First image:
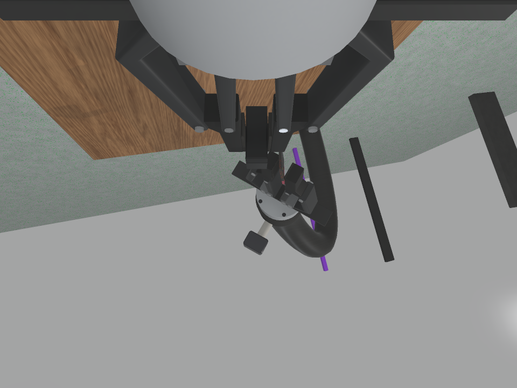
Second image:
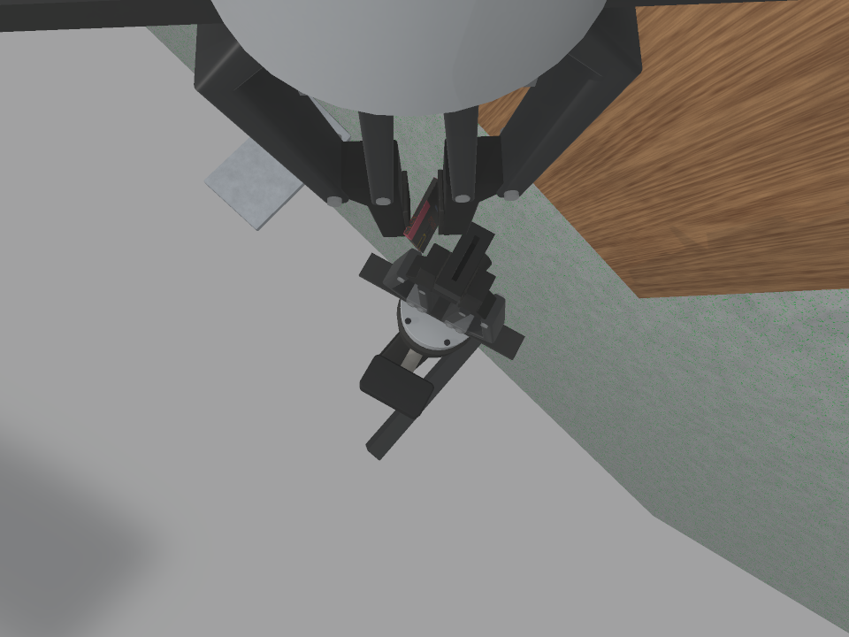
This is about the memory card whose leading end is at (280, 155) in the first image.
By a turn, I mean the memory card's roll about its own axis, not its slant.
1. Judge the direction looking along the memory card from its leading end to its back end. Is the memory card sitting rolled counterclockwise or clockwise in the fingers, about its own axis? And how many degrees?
30.8° counterclockwise

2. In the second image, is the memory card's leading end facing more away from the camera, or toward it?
away

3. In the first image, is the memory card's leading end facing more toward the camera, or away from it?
toward

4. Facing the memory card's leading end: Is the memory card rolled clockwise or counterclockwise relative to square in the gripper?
counterclockwise

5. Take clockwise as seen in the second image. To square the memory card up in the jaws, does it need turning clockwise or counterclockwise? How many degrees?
30.8° counterclockwise

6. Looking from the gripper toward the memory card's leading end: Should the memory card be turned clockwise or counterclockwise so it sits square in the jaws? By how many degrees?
30.8° counterclockwise
